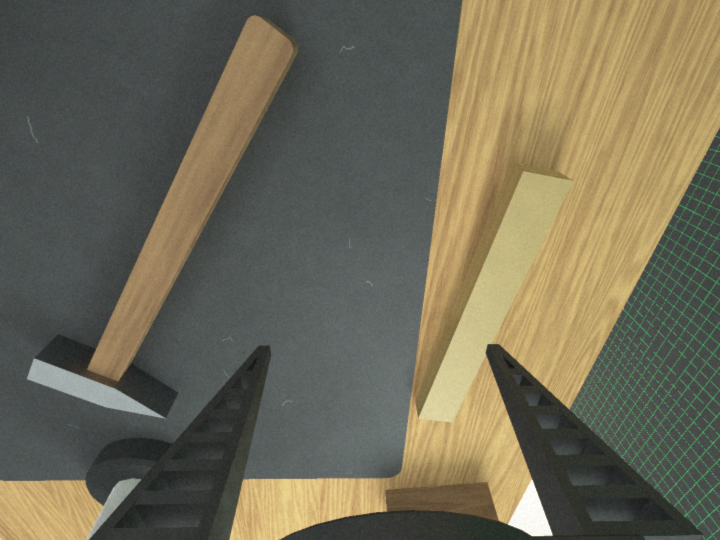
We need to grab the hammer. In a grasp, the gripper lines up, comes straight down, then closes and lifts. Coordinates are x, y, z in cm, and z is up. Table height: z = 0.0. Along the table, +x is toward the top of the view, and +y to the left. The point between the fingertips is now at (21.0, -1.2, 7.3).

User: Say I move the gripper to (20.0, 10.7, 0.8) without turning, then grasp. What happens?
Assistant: It swings in the fingers, since they grip too far from its center of mass.
